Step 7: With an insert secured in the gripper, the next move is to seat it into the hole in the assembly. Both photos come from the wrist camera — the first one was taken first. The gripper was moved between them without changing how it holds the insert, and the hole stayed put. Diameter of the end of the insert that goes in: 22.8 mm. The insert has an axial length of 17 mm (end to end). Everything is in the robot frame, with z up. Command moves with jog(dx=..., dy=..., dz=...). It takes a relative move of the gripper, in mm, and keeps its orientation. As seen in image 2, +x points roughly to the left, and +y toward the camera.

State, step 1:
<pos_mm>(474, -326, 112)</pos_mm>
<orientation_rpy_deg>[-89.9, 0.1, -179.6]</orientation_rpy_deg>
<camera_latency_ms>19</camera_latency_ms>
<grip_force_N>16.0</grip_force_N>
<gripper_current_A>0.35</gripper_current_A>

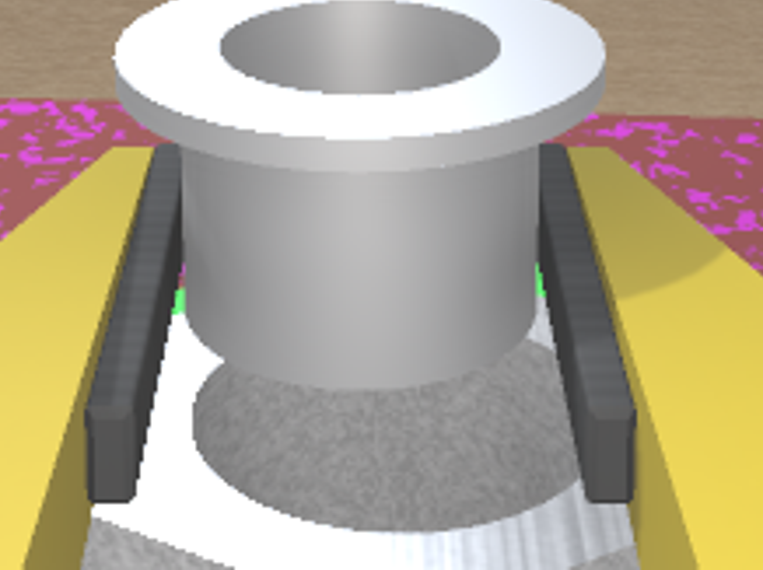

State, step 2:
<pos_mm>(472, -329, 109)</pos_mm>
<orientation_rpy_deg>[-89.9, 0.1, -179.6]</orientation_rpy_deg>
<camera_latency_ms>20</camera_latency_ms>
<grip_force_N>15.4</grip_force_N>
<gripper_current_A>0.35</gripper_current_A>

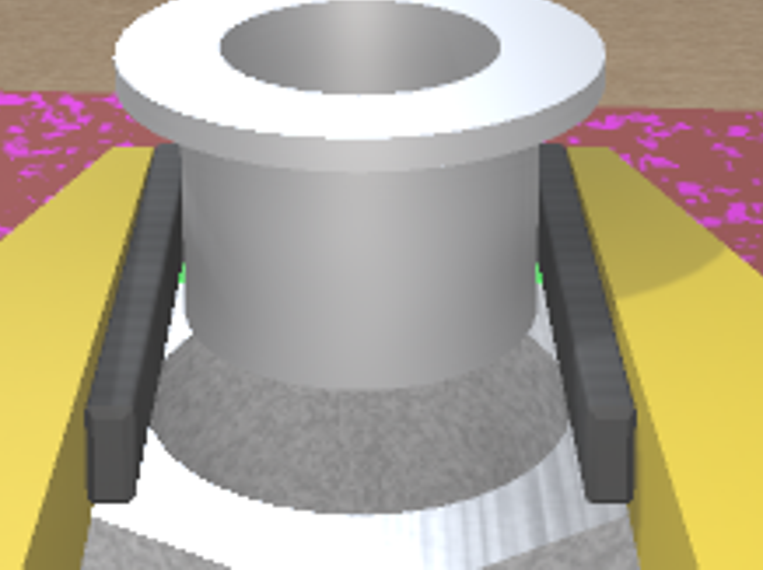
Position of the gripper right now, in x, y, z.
(472, -329, 109)
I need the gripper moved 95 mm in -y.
jog(dx=0, dy=-95, dz=0)
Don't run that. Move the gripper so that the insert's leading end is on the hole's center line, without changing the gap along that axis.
jog(dx=0, dy=-2, dz=0)
